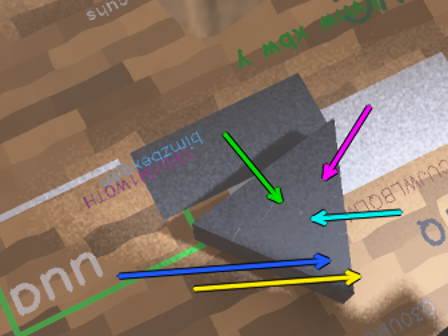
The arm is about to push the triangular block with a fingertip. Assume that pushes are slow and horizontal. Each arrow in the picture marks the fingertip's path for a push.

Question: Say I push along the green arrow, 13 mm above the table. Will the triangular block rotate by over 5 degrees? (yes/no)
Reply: no
